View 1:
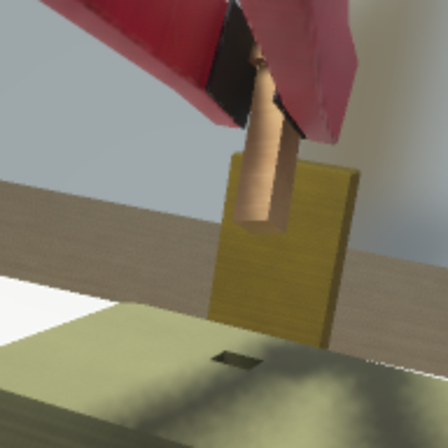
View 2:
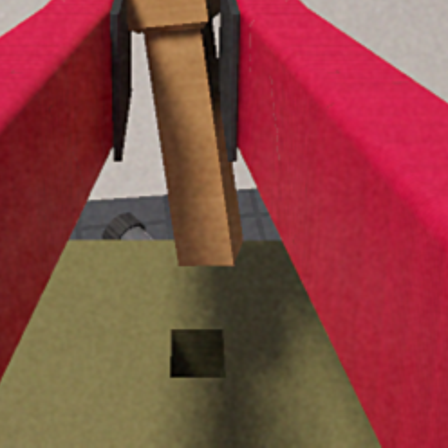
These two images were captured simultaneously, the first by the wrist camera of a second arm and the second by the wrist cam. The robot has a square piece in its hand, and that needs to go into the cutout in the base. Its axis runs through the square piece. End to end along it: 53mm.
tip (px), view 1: (259, 227)
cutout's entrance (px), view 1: (236, 360)
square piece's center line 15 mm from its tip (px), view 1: (269, 162)
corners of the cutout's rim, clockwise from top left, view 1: (209, 359), (225, 350), (263, 360), (249, 370)
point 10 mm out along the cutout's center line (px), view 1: (243, 318)
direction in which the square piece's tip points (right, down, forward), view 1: [-0.16, 0.97, -0.20]
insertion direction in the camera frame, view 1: [-0.14, 0.96, 0.25]
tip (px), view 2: (211, 252)
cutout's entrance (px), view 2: (197, 352)
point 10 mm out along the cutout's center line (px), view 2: (198, 318)
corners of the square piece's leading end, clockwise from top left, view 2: (191, 241), (243, 240), (233, 265), (178, 266)
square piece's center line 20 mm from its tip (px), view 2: (193, 130)
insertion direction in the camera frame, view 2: [0.00, 0.83, 0.55]
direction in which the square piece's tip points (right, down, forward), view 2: [0.14, 0.98, 0.15]
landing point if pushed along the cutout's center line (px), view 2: (207, 373)
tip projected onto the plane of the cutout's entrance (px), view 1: (237, 366)
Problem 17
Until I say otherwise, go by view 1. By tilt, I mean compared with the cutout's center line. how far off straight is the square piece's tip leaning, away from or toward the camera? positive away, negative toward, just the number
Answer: -26°
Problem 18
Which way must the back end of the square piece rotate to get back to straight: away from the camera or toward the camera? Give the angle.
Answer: Toward the camera, 26°
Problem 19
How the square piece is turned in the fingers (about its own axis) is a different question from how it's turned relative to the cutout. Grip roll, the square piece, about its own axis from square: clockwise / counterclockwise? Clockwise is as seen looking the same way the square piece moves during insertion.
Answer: clockwise
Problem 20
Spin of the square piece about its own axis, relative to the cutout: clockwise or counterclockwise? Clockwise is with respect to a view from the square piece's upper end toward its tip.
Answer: clockwise
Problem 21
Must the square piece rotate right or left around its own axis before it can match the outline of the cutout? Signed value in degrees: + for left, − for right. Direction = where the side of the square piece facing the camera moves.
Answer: -13
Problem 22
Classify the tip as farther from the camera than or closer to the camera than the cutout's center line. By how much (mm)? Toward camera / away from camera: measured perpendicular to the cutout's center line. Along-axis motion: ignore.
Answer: 4.5 mm closer
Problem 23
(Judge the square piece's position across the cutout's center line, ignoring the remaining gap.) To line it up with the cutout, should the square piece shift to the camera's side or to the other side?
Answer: the other side
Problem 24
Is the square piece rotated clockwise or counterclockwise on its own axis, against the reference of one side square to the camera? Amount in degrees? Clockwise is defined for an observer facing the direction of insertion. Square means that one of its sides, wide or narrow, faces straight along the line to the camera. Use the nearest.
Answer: Can't tell exactly from this view: somewhere between 40° clockwise and 12° clockwise. I'd look again from closer, or from another side.
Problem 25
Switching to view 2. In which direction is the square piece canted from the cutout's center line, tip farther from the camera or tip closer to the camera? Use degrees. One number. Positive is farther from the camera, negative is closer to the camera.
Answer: -25
